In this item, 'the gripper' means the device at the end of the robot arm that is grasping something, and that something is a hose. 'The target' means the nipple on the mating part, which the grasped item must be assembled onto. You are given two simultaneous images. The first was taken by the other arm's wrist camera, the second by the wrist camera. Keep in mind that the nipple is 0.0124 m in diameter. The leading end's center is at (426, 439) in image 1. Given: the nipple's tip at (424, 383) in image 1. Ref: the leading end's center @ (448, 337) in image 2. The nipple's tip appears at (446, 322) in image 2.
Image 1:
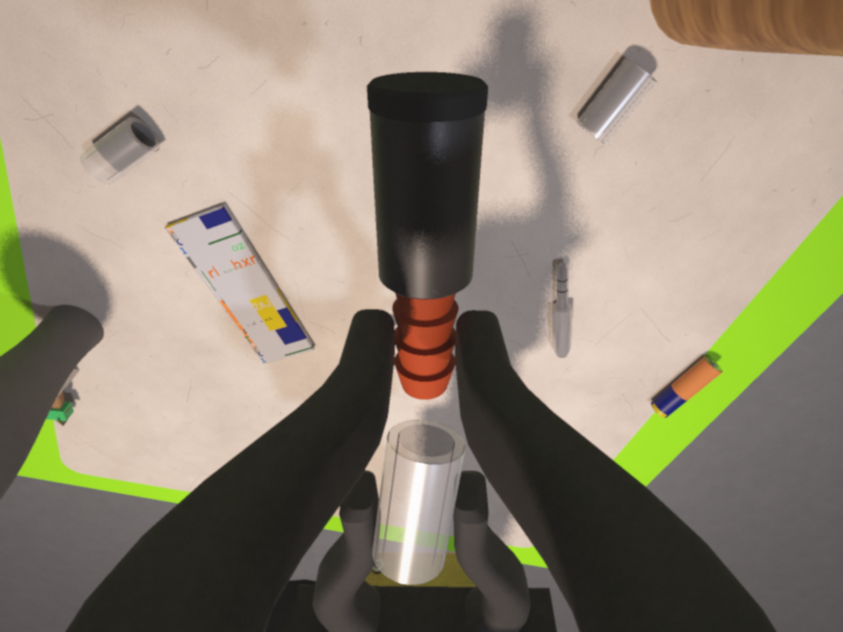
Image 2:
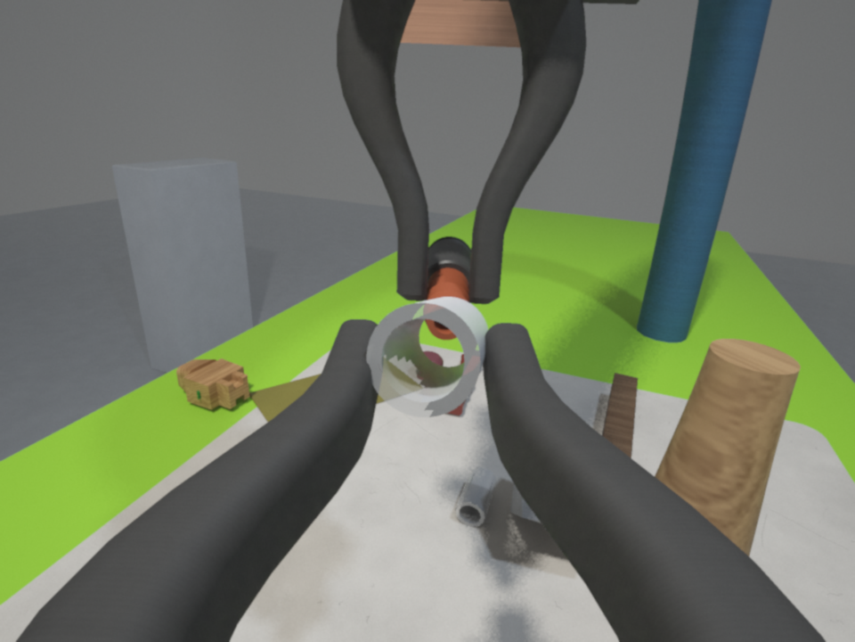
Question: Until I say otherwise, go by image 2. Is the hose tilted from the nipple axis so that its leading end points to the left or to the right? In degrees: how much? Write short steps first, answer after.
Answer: Leading end at (448, 337)
30 mm back along its center line: (424, 358)
If it were straight, that would be at (445, 415)
The difference has a component of 22.9 px to the left
At about 6.31 px/mm, that's 22.9 / 6.31 = 3.6 mm
Its tail end leans asin(3.6 / 30) = 7° that way, so its leading end points to the right
=> Right, 7 degrees

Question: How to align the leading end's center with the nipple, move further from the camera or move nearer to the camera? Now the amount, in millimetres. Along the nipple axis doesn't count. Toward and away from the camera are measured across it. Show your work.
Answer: Image 2: leading end at (448, 337), nipple at (446, 322)
Image 1: leading end at (426, 439), nipple at (424, 383)
Let g be the gap along the axis, d the offset away from image 2's camera, and s the offset to the right in image 2
s ≈ 0.5 mm
In image 2 it looks 3.2 mm out along the axis: 0.39 g + 0.92 d - 0.01 s = 3.2
In image 1 it looks 12.4 mm out along the axis: 0.73 g - 0.69 d + 0.01 s = 12.4
Solving: g = 14.5 mm, d = -2.7 mm
=> Further, 2.7 mm

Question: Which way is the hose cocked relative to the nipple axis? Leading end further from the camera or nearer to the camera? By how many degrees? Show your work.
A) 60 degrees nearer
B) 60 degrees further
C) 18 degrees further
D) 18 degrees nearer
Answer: Leading end at (448, 337)
30 mm back along its center line: (424, 358)
If it were straight, that would be at (445, 415)
The difference has a component of 50.3 px nearer to the camera
At about 5.51 px/mm, that's 50.3 / 5.51 = 9.1 mm
Its tail end leans asin(9.1 / 30) = 18° that way, so its leading end points further from the camera
=> C

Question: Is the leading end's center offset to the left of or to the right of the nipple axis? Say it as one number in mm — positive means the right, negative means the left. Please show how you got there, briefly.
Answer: Leading end at (448, 337), nipple at (446, 322)
Gap along the axis ≈ 14.6 mm
Pushed straight on, it lands at (449, 312)
Its miss has a component of 2.2 px to the right
Scale that way ≈ 4.08 px/mm
Offset = 2.2 / 4.08 = 0.5 mm
=> 0.5
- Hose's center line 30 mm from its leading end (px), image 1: (409, 547)
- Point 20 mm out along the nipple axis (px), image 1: (424, 445)
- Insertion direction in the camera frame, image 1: [0.00, -0.81, -0.58]
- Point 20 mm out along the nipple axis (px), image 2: (444, 359)
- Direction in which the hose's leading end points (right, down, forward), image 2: [0.16, -0.08, 0.98]
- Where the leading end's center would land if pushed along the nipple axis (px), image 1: (427, 392)

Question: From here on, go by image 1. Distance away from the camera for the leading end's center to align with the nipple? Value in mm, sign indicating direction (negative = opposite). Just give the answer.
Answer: 2.6

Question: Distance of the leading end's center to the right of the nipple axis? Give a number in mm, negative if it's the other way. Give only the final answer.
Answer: 0.5
